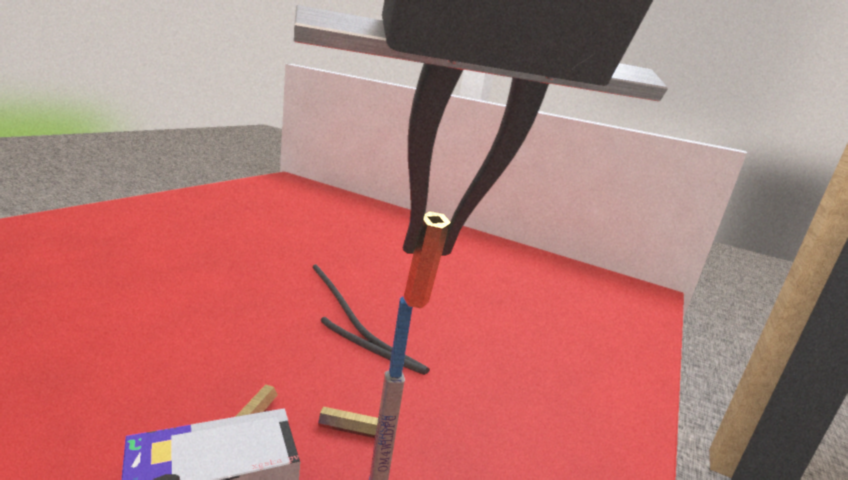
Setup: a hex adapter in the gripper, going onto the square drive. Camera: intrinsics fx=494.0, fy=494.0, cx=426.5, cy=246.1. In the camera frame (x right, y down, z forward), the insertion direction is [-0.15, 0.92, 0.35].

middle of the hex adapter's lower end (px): (416, 300)
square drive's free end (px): (406, 298)
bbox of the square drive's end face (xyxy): [401, 295, 412, 300]
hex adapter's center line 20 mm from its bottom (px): (423, 269)
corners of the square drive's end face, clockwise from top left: (401, 295), (410, 296), (412, 300), (403, 300)
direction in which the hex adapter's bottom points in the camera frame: [-0.20, 0.81, 0.55]
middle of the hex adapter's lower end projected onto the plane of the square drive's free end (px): (415, 303)
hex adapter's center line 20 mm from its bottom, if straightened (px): (421, 264)

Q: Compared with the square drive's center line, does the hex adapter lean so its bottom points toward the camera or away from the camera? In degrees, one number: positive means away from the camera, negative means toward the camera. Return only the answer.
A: 13

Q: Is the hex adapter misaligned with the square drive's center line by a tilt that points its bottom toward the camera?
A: no

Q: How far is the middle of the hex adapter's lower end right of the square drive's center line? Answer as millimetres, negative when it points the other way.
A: 4.8

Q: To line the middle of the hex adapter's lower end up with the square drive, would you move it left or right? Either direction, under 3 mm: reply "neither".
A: left

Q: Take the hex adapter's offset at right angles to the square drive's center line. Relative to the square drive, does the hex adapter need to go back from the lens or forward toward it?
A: Back from the lens, 4.0 mm.

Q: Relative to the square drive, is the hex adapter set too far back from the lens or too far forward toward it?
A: Too far forward toward the lens, 4.0 mm.

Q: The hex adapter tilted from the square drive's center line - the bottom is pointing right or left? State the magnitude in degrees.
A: 3° left

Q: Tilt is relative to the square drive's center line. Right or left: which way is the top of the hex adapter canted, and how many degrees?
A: Right, 3 degrees

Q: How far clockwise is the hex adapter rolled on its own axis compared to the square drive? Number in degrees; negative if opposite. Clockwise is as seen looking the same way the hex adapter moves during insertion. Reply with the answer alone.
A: -15
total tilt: 14°
